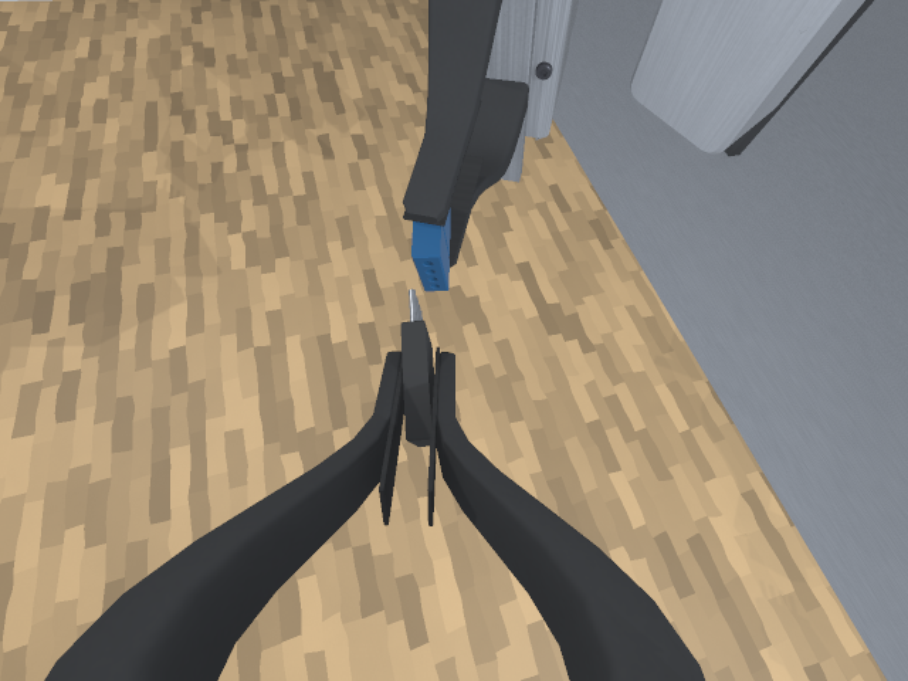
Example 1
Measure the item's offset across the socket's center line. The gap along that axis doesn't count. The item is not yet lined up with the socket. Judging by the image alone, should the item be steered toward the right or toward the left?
Toward the right
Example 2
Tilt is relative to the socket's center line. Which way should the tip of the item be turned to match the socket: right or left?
Right
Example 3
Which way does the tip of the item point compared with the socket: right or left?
Left
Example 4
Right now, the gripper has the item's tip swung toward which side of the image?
Left
